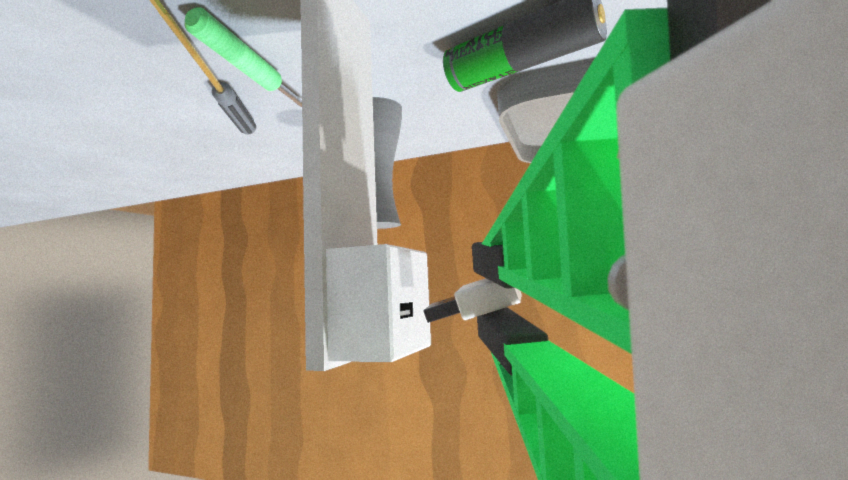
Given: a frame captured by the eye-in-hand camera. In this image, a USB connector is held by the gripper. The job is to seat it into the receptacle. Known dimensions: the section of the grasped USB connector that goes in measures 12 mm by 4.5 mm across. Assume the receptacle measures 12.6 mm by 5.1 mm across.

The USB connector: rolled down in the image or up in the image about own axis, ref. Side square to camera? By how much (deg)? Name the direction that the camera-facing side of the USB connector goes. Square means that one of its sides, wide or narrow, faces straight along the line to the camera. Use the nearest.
down, 7°
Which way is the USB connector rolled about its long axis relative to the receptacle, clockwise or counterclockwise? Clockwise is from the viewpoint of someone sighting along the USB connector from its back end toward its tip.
counterclockwise
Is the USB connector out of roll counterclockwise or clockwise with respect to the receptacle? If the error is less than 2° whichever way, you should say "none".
counterclockwise
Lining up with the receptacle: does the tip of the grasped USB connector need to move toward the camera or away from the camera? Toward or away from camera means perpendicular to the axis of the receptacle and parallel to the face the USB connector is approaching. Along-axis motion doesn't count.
toward
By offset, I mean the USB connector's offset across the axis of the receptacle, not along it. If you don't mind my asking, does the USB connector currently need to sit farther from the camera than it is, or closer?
closer
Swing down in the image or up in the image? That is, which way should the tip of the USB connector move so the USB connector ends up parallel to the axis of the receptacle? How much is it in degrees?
up, 15°
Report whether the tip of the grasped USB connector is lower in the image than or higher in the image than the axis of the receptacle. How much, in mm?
lower, 1.2 mm
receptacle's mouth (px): (406, 310)
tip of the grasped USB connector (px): (429, 313)
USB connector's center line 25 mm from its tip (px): (500, 290)
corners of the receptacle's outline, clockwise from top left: (399, 303), (413, 301), (413, 316), (399, 319)
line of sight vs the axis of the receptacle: 69°
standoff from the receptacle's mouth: 6.7 mm
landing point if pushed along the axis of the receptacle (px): (410, 313)
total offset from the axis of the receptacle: 3.7 mm
